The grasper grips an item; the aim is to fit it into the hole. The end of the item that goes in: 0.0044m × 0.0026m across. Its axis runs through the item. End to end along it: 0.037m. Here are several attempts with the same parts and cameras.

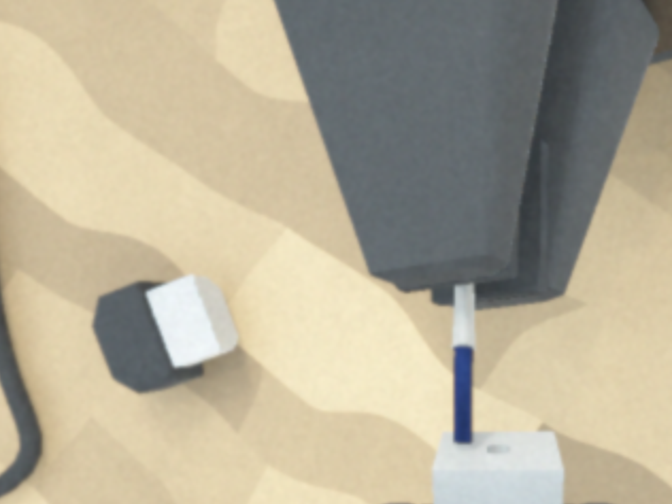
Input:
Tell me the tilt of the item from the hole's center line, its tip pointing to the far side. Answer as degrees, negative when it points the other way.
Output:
-19.4

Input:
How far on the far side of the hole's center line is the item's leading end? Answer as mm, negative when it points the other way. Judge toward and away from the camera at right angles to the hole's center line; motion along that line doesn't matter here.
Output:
0.0

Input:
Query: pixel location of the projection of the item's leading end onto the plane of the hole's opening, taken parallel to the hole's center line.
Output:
(462, 449)

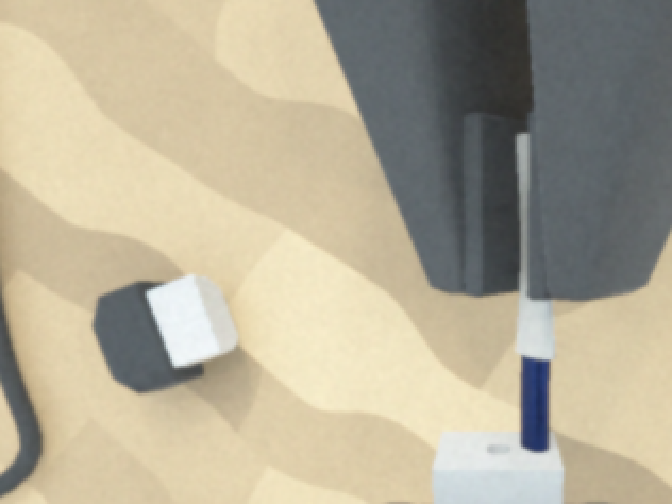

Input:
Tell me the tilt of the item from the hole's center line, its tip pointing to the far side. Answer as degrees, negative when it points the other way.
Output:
0.7

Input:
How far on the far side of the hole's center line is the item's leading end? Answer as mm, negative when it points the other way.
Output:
-0.2

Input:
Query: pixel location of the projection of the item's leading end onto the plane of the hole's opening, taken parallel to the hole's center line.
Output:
(534, 449)

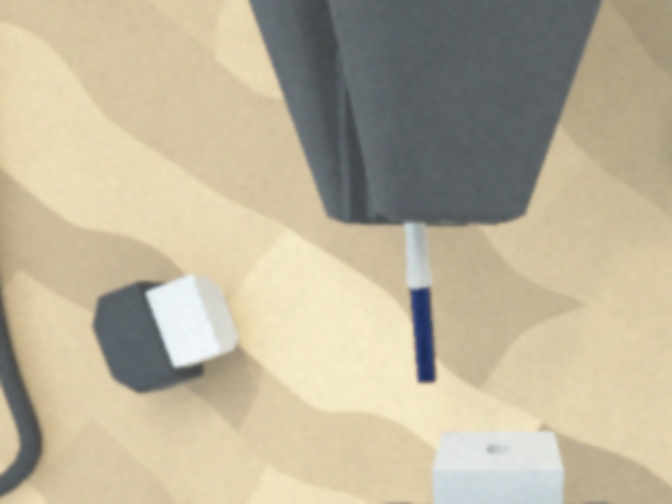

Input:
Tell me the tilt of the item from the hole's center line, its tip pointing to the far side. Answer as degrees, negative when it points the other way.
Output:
-0.6

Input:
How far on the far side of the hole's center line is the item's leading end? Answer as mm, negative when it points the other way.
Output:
3.7

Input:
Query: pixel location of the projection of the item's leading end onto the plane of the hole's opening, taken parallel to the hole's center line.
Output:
(428, 442)

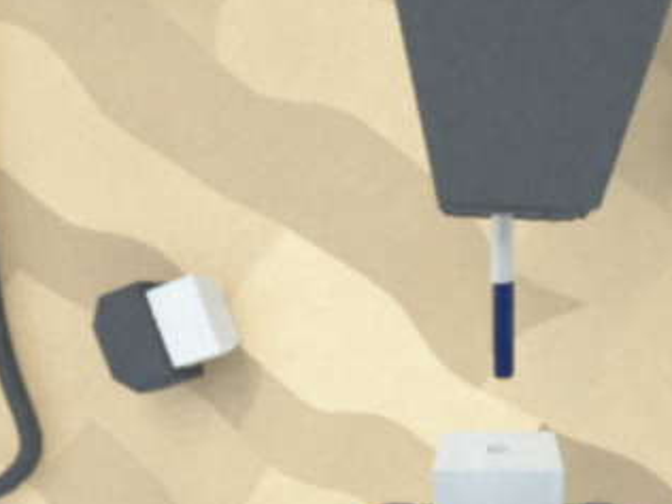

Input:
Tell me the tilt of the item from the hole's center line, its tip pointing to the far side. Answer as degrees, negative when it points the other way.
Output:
1.8

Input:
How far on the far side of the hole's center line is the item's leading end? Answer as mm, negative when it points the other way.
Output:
2.8

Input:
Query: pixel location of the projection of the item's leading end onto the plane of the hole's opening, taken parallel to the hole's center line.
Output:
(503, 443)

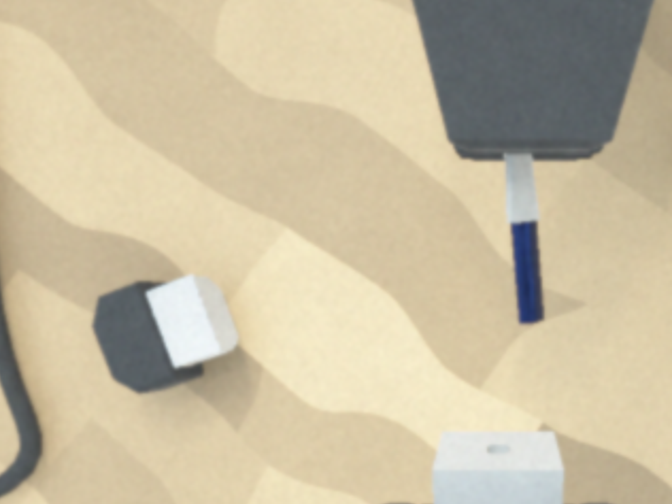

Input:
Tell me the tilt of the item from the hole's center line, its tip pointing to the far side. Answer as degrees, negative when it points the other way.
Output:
0.0

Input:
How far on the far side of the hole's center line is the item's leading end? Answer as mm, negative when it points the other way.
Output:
2.5

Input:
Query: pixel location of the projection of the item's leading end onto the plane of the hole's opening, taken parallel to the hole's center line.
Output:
(530, 444)

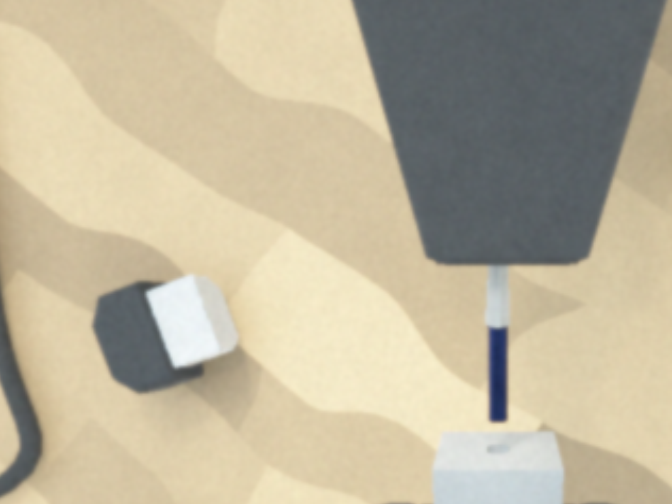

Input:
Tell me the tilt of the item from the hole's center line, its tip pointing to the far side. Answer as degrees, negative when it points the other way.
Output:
0.0

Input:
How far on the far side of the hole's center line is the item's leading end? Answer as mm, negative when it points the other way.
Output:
0.0

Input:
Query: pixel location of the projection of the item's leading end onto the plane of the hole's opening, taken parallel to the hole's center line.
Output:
(497, 449)

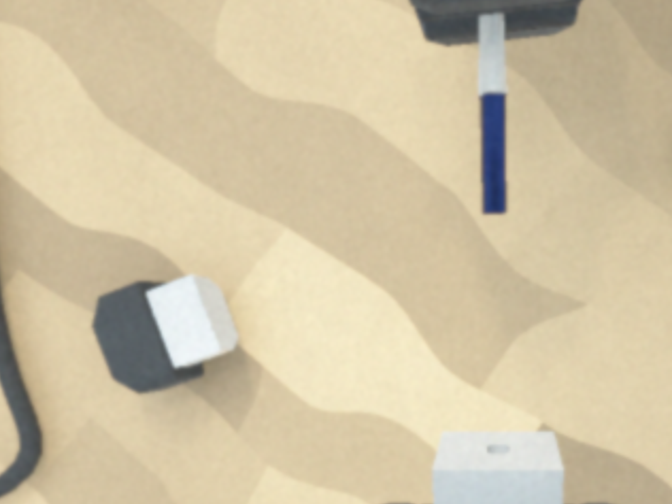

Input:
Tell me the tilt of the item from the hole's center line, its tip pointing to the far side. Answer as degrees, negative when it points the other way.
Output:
-1.5

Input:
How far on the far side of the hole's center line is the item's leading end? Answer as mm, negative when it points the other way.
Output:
-4.6

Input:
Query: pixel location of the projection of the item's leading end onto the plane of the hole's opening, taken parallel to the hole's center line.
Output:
(494, 459)

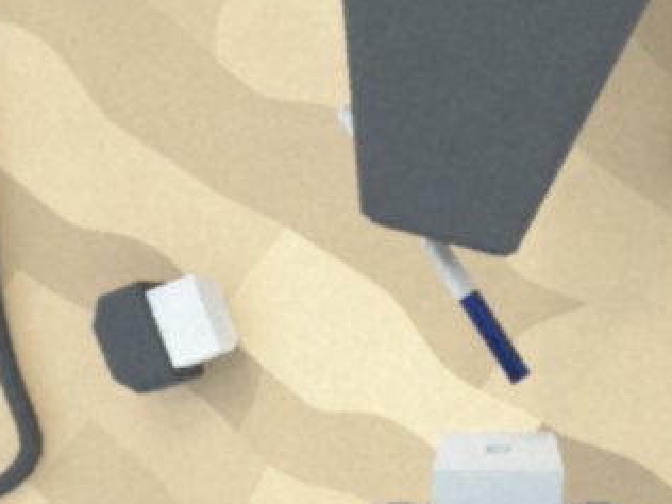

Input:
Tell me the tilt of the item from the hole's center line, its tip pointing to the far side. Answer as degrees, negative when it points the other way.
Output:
-9.3

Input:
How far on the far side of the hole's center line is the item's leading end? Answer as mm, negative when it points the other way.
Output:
-0.9

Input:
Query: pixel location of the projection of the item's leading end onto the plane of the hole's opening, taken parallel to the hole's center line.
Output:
(521, 451)
